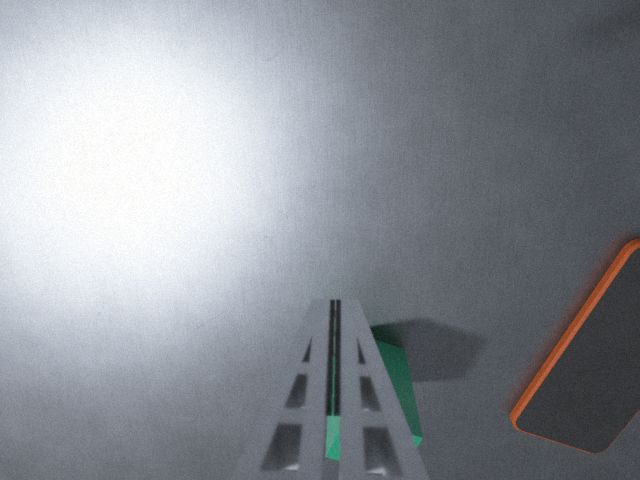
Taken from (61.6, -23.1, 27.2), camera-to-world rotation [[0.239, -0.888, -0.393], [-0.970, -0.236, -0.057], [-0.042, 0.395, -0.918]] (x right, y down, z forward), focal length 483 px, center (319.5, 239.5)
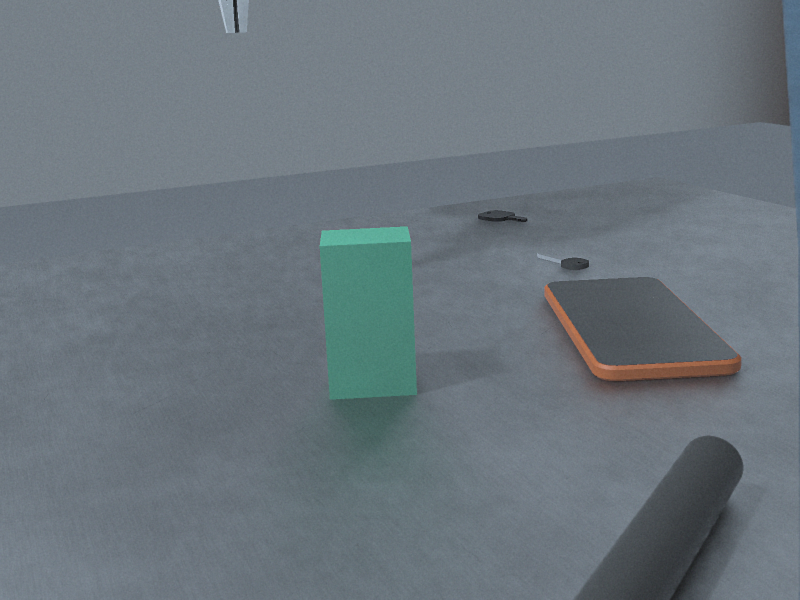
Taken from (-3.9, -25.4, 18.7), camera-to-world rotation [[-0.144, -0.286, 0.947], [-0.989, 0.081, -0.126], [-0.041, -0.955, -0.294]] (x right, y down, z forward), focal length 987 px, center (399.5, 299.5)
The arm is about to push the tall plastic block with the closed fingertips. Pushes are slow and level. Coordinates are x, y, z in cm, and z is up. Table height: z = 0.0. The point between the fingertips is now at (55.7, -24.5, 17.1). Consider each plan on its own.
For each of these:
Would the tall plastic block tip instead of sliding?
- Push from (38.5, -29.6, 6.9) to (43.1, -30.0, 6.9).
Yes.
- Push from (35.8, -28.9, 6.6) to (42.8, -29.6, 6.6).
Yes.
